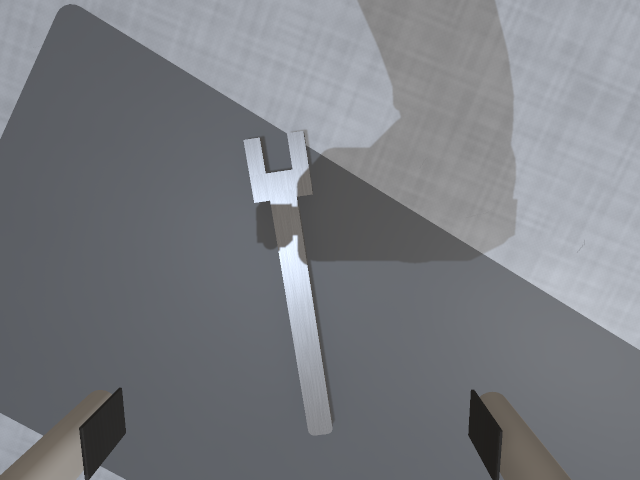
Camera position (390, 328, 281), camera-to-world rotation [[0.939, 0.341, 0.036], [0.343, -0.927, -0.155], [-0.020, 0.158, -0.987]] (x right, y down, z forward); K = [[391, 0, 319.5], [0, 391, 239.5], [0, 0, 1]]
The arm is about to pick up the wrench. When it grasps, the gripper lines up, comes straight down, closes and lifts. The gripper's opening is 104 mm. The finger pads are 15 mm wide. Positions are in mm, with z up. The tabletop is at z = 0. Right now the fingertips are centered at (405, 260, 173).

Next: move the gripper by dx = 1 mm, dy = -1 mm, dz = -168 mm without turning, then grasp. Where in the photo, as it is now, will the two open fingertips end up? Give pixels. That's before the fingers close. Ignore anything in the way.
(243, 276) and (386, 276)

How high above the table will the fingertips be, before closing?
6 mm

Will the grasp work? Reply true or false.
true

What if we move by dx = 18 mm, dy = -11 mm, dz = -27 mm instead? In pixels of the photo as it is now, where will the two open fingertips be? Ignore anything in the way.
(198, 407) and (475, 409)

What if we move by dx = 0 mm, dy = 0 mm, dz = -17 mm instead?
(149, 381) and (451, 383)

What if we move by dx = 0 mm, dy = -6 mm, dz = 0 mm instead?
(119, 427) and (461, 429)

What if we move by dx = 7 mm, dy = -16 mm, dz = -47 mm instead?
(186, 383) and (429, 384)

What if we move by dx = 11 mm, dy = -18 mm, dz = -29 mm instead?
(177, 414) and (448, 415)

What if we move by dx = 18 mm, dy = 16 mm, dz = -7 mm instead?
(203, 372) and (535, 373)

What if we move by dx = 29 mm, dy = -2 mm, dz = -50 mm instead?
(246, 367) and (487, 368)
